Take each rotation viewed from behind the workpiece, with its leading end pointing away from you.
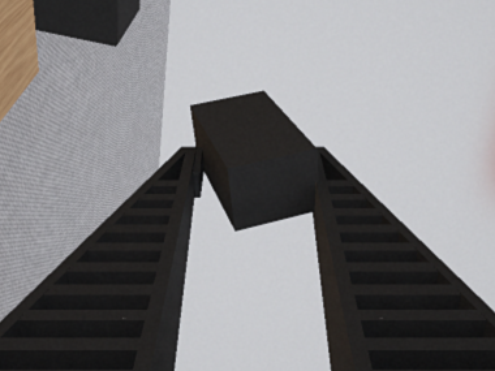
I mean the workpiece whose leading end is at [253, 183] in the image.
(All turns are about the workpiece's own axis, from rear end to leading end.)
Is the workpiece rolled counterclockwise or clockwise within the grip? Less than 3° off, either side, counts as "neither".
counterclockwise

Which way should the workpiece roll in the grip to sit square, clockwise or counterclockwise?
clockwise
